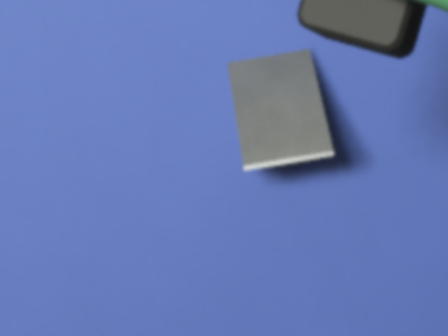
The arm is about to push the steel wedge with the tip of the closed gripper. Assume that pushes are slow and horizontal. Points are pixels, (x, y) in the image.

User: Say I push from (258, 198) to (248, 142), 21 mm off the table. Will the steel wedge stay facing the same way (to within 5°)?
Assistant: No
